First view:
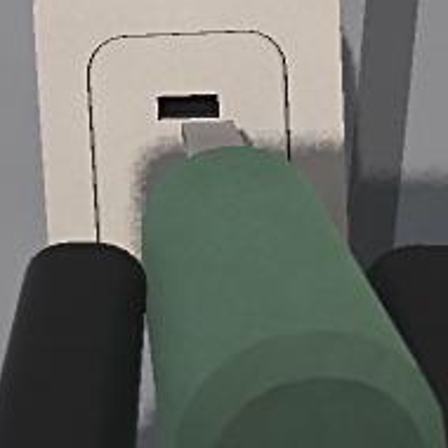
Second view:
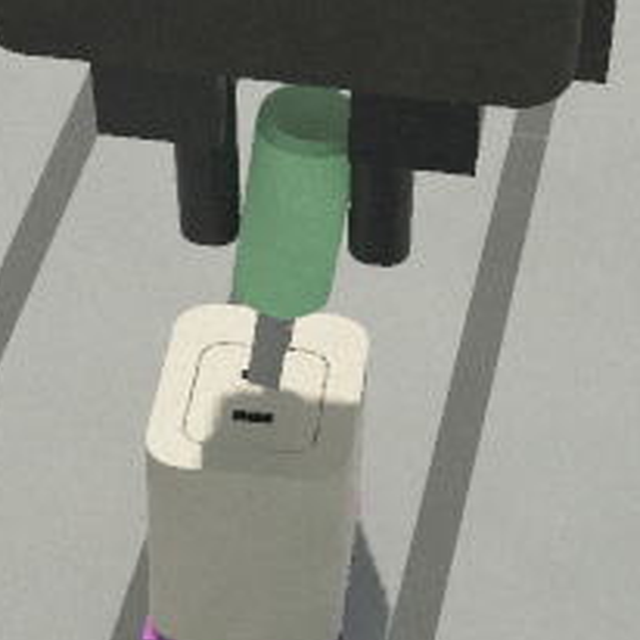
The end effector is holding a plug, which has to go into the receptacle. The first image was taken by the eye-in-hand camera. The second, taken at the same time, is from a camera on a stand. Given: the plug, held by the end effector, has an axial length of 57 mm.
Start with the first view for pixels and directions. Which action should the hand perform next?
Tilt the plug's back end 6° left, pivoting on its tip. Twist it 3° counterclockwise, as seen from its back end. Move the plug 2 mm left. Then slide it straight in.
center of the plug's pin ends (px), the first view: (207, 177)
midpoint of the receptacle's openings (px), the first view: (190, 154)
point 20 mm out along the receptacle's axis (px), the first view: (189, 220)
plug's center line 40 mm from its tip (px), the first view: (268, 364)
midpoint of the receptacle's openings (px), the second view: (256, 396)
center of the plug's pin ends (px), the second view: (268, 365)
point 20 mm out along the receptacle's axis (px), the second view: (258, 313)
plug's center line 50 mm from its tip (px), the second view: (305, 145)
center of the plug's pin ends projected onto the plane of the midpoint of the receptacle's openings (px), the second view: (267, 397)
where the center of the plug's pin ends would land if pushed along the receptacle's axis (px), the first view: (206, 153)
